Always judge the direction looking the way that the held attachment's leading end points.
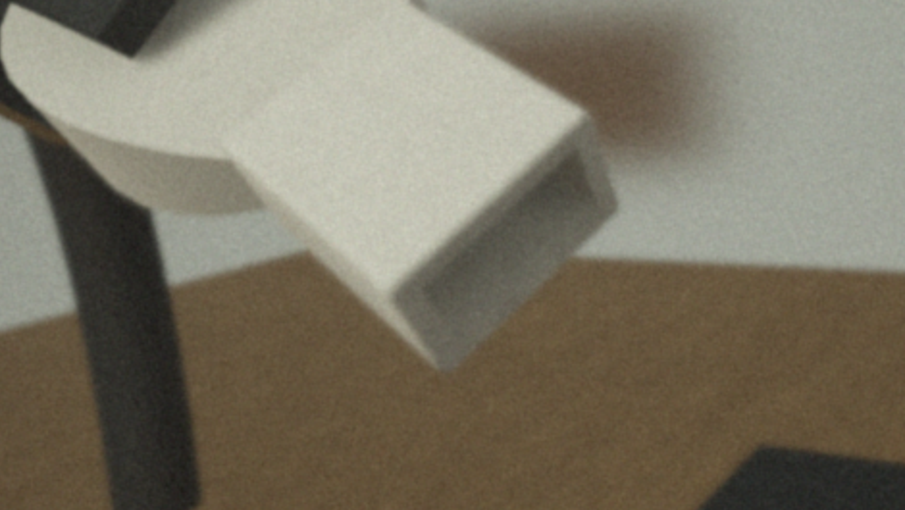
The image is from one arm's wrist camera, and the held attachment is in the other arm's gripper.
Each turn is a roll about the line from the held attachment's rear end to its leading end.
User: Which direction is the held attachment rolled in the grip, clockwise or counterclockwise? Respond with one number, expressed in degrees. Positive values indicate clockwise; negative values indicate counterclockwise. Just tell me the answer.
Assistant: -18

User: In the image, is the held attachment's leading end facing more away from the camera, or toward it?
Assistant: Toward

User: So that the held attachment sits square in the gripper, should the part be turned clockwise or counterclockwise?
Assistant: Clockwise
